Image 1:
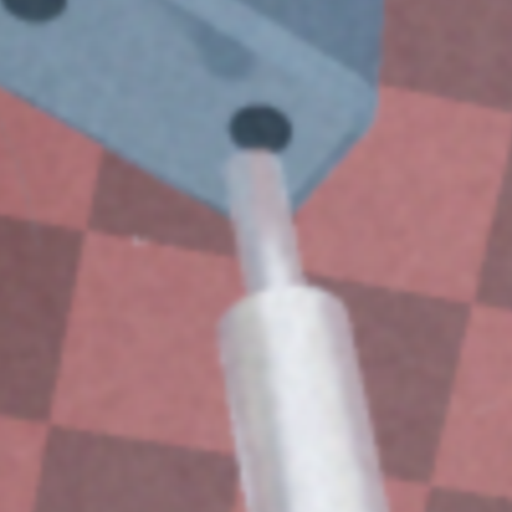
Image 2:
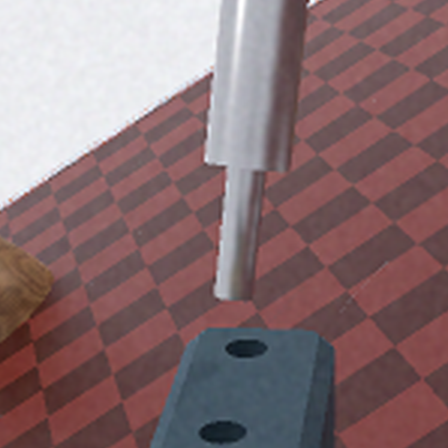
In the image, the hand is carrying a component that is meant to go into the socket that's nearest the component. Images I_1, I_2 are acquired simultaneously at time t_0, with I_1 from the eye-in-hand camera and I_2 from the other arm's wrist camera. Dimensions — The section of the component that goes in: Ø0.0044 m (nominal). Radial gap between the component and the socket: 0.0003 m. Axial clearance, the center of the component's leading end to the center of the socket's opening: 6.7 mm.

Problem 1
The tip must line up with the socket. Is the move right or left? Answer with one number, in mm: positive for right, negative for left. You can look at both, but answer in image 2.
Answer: +1.3
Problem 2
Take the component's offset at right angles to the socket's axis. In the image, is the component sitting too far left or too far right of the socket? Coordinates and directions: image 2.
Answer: Left
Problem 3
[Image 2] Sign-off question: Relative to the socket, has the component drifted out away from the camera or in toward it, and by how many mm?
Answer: In toward the camera, 0.8 mm
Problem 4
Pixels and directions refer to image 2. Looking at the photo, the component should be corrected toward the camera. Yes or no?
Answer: No
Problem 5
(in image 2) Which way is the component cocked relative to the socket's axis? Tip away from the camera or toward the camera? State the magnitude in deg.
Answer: Toward, 18°
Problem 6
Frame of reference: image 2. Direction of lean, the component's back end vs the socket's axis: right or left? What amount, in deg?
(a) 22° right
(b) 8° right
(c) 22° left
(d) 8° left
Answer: b
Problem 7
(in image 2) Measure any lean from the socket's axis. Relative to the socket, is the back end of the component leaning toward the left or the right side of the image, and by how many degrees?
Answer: Toward the right side, 8 degrees
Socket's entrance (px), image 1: (260, 130)
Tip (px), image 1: (251, 167)
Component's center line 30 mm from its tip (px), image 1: (316, 504)
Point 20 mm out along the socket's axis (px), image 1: (241, 294)
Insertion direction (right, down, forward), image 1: [-0.04, -0.71, 0.70]
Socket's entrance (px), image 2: (246, 348)
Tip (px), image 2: (233, 298)
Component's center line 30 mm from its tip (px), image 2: (262, 27)
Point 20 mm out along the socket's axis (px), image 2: (240, 184)
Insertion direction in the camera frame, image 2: [-0.01, 0.87, 0.50]
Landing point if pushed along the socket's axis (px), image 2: (235, 351)
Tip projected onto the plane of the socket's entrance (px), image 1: (258, 114)
